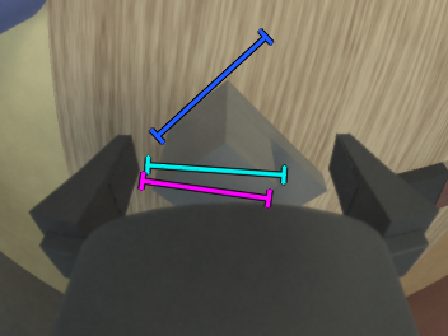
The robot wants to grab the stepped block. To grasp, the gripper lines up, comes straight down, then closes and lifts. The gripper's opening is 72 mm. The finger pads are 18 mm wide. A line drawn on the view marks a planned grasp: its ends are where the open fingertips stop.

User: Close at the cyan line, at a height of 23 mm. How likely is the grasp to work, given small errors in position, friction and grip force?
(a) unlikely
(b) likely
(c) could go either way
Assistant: a
